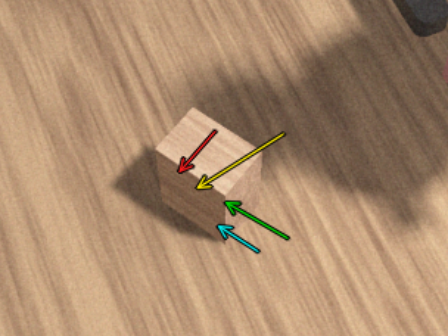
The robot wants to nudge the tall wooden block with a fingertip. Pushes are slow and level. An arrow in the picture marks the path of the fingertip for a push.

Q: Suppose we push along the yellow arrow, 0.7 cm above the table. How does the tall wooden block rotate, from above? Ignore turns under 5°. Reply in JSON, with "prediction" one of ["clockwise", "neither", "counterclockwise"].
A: {"prediction": "counterclockwise"}
